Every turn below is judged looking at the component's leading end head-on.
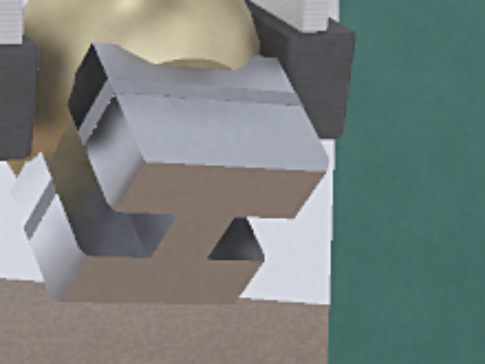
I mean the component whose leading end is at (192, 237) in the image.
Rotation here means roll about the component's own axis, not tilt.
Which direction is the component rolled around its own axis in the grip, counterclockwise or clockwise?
Clockwise
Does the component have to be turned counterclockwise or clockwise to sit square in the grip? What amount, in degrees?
Counterclockwise, 9 deg
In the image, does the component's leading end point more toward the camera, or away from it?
Toward
